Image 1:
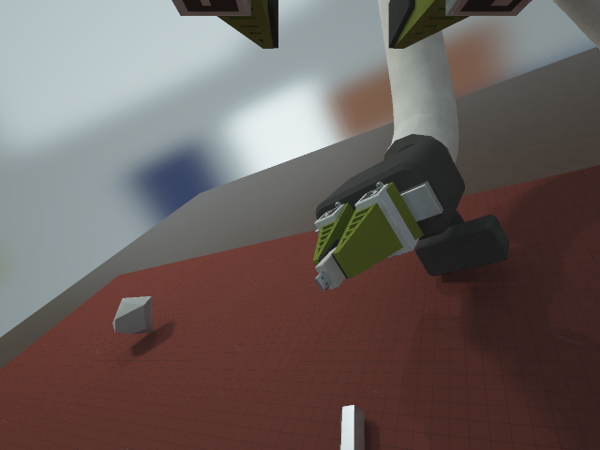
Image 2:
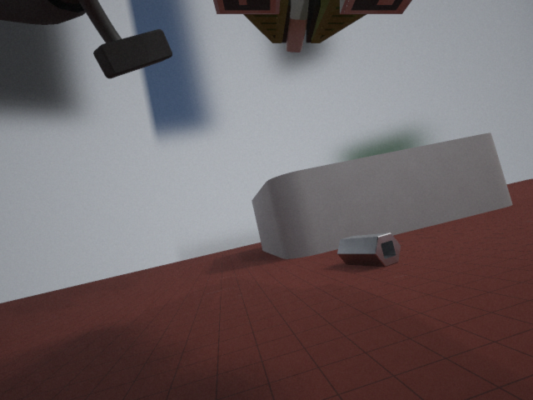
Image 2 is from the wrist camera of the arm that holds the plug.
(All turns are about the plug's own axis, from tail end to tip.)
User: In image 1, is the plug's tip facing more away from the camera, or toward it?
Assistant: Toward
